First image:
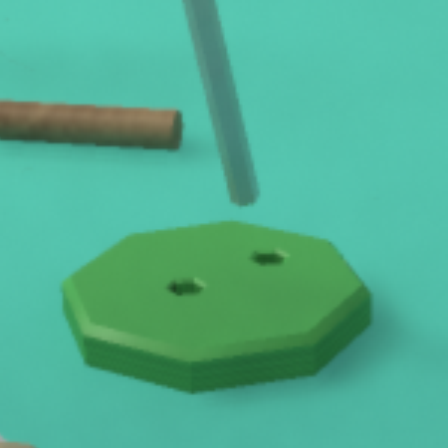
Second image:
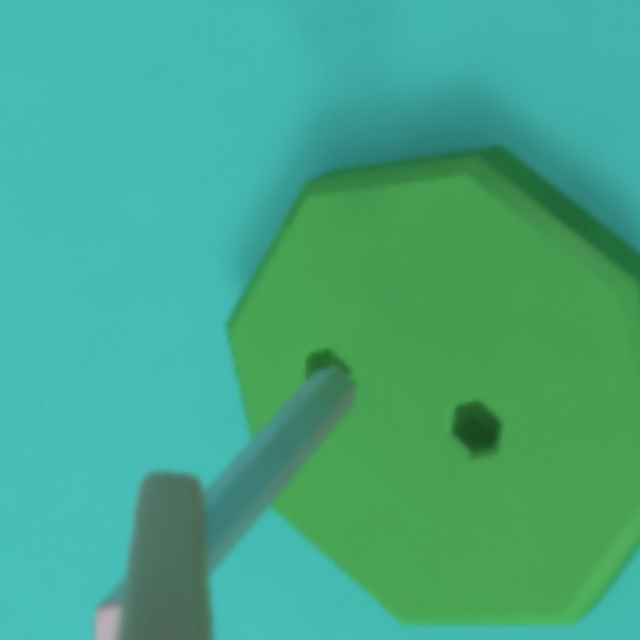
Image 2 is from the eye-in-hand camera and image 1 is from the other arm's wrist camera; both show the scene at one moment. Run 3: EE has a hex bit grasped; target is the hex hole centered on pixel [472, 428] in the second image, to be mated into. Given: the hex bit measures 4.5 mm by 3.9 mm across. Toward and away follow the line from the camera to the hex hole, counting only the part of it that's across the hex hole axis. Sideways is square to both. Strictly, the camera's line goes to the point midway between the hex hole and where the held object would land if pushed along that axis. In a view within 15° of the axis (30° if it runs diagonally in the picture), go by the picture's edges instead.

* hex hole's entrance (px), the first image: (186, 286)
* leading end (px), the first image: (245, 199)
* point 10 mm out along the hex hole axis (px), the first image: (183, 226)
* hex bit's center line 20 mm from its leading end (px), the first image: (219, 85)
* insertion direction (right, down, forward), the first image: [0.07, 0.91, 0.41]
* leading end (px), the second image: (334, 388)
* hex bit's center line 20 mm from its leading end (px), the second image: (264, 467)
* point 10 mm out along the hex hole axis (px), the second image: (421, 461)
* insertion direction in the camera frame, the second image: [0.55, -0.20, 0.82]
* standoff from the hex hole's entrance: 14.3 mm
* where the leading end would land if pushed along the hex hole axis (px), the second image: (411, 345)
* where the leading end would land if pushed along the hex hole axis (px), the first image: (248, 285)
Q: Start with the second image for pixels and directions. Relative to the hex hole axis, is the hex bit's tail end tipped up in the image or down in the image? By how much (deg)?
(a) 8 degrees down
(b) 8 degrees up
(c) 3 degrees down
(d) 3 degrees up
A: a
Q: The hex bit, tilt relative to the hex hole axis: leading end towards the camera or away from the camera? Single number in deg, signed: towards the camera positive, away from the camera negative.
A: -11
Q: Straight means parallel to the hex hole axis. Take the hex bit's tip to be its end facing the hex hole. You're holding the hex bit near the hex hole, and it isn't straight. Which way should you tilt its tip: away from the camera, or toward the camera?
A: toward
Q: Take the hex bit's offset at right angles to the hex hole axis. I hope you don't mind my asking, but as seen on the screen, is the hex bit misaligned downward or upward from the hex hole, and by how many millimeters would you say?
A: Upward, 9.4 mm
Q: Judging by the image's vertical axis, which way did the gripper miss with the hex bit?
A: Up
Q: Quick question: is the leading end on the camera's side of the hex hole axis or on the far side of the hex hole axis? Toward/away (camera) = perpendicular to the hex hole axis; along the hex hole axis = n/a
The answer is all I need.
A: far side
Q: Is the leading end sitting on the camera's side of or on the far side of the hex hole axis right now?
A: far side
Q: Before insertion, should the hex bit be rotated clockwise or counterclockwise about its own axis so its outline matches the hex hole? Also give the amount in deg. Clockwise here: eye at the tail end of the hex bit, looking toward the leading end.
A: 0 degrees
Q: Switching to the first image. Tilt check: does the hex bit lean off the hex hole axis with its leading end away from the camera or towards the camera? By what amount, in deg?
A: 10 degrees away
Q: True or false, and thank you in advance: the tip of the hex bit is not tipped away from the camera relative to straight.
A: False
